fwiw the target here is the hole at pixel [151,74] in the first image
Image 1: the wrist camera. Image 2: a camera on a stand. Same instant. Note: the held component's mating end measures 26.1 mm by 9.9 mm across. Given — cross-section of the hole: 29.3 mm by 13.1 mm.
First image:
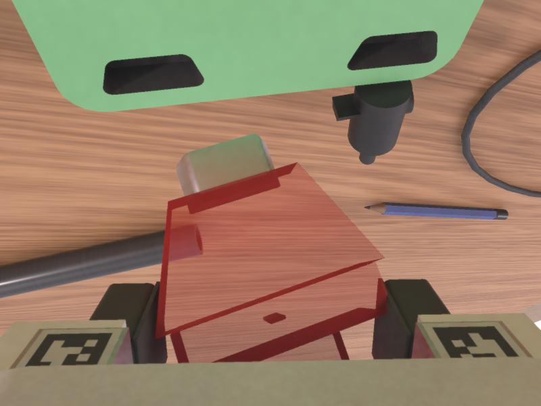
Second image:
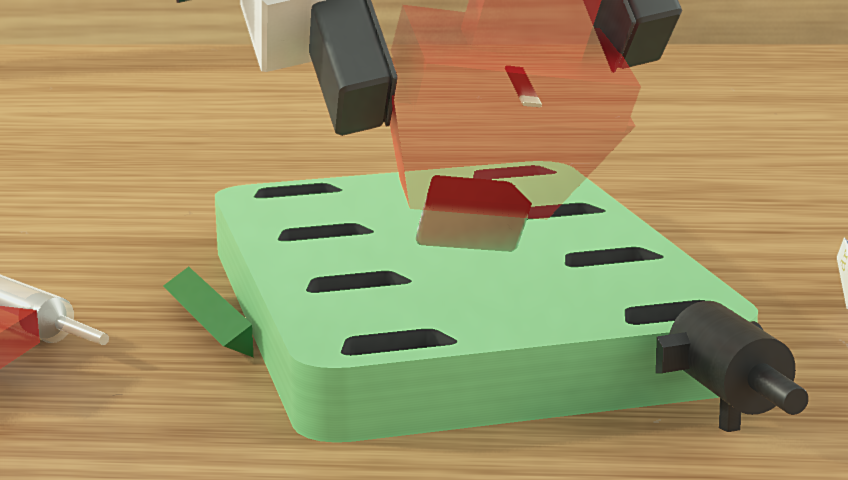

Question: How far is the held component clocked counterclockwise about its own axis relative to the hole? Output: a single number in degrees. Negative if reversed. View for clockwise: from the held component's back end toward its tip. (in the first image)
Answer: 0
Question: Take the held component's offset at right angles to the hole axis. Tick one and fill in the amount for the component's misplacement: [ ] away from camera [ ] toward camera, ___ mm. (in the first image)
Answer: Away from camera, 2.4 mm
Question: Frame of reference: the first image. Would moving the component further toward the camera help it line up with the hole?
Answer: Yes
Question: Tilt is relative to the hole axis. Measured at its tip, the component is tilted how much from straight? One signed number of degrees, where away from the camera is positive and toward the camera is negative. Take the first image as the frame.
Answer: -19°
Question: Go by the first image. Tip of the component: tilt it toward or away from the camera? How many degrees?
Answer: Away, 19°
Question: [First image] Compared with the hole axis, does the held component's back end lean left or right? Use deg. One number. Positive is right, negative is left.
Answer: 11
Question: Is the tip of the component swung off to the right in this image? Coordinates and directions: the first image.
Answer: No.
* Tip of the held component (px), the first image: (220, 148)
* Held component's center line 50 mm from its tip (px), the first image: (280, 329)
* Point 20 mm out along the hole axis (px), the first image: (155, 129)
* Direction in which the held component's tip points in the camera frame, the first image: [-0.32, -0.94, 0.14]
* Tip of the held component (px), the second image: (462, 237)
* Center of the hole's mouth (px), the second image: (395, 341)
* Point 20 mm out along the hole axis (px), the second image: (394, 264)
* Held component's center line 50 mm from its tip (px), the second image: (516, 58)
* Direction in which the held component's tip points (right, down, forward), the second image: [-0.23, 0.81, 0.54]
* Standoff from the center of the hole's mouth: 26.3 mm
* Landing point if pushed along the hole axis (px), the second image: (463, 338)
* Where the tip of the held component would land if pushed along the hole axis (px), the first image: (209, 76)
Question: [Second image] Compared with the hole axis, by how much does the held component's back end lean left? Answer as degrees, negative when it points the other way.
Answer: -14
